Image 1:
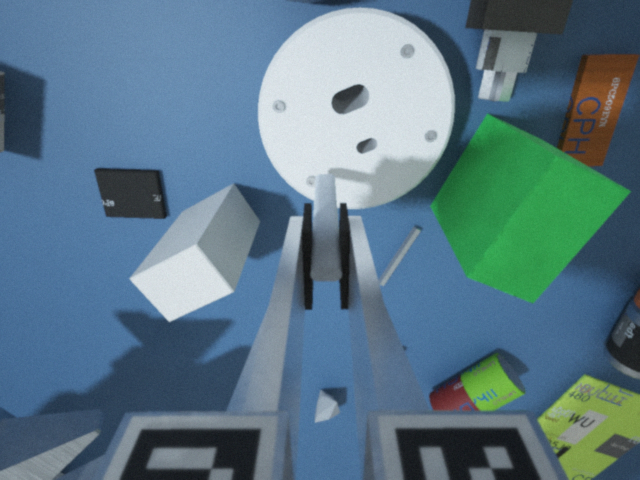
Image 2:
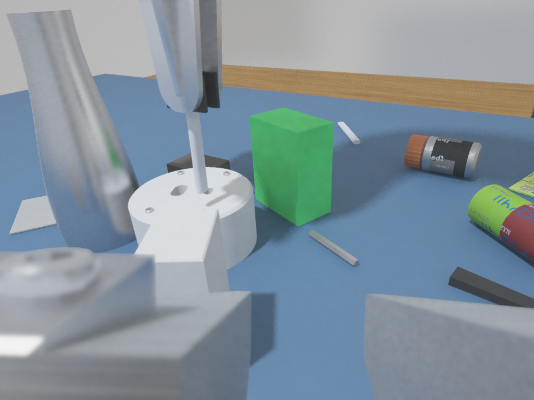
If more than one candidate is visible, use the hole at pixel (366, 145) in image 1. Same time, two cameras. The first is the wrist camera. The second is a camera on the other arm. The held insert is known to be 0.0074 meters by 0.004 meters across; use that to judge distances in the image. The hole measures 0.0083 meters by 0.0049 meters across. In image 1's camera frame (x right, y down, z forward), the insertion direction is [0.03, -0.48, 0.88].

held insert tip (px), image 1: (325, 179)
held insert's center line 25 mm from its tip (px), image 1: (325, 207)
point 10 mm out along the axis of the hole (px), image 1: (368, 153)
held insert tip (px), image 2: (202, 190)
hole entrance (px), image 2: (208, 191)
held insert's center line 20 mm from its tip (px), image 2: (197, 155)
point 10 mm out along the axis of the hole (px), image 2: (206, 175)
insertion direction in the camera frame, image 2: [0.05, 0.87, 0.48]
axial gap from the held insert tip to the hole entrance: 10 mm
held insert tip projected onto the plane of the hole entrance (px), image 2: (204, 206)
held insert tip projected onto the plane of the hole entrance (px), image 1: (325, 170)
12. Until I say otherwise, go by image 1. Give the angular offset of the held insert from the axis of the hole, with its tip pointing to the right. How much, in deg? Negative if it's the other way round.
-1.3
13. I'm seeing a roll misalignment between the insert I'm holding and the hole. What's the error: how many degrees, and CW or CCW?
21.4° CW
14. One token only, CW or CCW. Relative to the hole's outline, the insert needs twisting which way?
CCW
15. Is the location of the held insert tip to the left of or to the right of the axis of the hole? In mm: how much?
16 mm left
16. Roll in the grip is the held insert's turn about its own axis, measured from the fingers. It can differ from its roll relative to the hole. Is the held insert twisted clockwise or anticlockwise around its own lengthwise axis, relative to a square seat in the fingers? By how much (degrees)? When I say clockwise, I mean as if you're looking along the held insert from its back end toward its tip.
0.0°
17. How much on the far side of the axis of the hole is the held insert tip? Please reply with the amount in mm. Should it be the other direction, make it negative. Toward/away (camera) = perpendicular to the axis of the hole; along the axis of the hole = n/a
8
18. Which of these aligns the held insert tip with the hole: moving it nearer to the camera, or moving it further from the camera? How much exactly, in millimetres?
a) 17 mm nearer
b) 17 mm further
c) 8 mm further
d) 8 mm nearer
d
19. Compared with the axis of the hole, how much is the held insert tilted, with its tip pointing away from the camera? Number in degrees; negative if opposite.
-0.8
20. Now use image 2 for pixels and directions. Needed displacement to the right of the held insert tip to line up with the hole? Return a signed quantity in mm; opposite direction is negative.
3
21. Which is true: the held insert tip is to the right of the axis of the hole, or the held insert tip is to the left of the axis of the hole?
left
